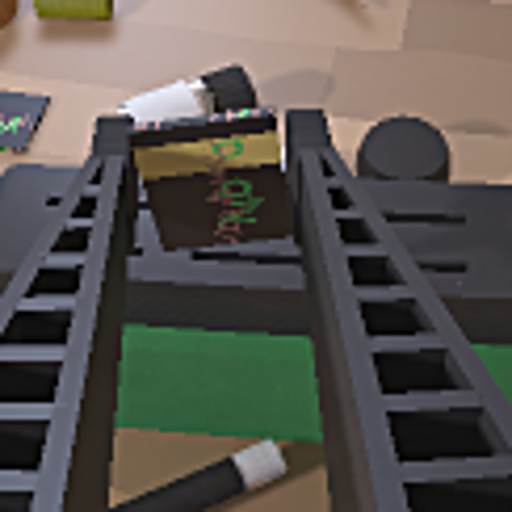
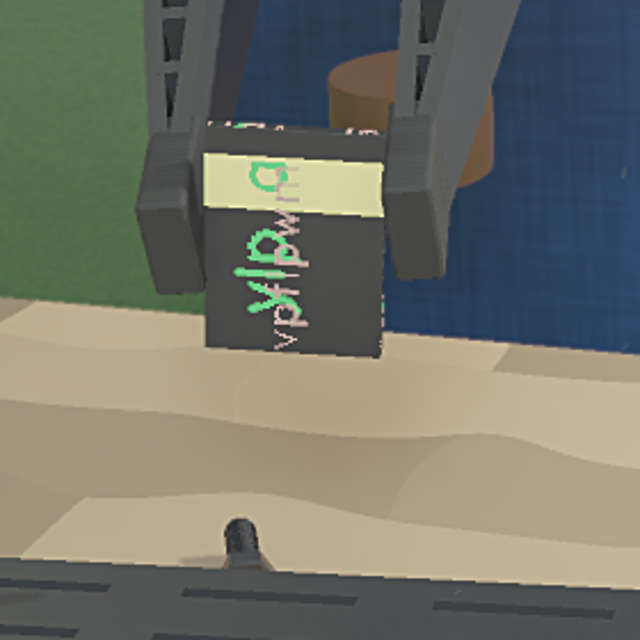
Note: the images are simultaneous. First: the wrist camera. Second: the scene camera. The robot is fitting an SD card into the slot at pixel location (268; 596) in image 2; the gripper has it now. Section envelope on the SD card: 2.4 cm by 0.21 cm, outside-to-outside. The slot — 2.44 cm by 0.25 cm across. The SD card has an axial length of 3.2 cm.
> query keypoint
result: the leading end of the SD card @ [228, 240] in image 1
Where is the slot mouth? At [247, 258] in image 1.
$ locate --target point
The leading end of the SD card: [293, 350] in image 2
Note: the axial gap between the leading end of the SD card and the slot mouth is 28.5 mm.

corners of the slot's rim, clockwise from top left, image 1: [191, 250], [305, 256], [304, 265], [190, 259]
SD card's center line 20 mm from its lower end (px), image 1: [211, 168]
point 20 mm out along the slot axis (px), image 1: [244, 197]
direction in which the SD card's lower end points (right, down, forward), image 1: [0.24, 0.69, 0.68]
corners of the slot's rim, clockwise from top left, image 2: [185, 587], [359, 596], [354, 605], [179, 596]
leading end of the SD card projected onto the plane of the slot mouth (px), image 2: [309, 538]
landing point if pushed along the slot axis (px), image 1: [234, 326]

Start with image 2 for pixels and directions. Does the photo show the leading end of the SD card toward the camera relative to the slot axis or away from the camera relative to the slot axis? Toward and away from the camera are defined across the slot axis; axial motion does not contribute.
away

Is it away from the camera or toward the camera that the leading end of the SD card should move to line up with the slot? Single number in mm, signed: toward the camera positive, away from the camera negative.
16.4

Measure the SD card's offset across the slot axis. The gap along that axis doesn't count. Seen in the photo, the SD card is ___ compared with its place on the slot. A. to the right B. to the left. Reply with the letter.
A

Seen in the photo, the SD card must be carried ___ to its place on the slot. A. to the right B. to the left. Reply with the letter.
B

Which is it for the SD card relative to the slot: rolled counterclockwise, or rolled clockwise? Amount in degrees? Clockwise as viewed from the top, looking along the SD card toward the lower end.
8° counterclockwise

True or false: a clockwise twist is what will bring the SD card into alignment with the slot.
True

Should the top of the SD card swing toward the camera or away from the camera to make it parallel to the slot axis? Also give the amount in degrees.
1° away

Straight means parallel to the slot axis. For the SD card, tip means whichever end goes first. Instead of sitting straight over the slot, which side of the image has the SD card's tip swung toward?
Left

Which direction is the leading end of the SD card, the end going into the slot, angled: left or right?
left
